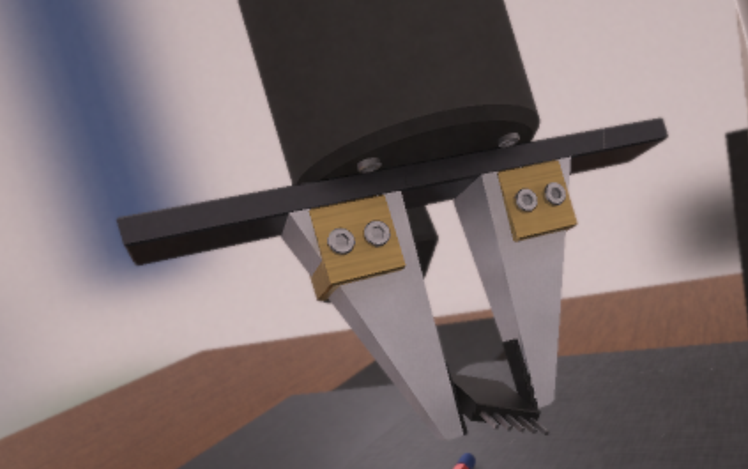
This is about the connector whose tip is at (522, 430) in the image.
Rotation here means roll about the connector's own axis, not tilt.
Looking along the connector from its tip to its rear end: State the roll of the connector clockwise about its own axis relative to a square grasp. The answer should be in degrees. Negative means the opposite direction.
27
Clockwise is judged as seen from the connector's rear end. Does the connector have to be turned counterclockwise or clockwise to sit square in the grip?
Clockwise
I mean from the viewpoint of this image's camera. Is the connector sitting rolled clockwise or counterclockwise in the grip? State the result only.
Clockwise
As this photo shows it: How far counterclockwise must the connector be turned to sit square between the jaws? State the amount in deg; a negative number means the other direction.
27
